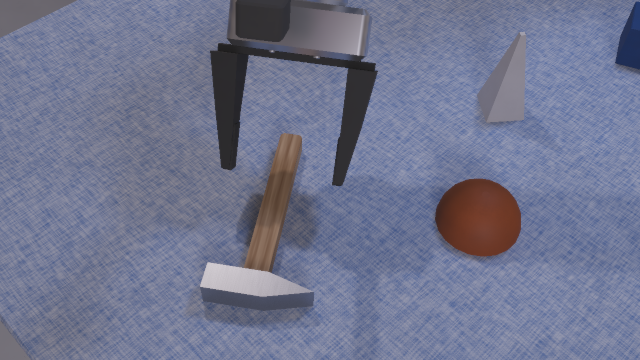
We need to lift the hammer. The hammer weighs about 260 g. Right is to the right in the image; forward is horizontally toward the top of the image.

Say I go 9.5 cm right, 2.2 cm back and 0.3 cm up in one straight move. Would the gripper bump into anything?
No.
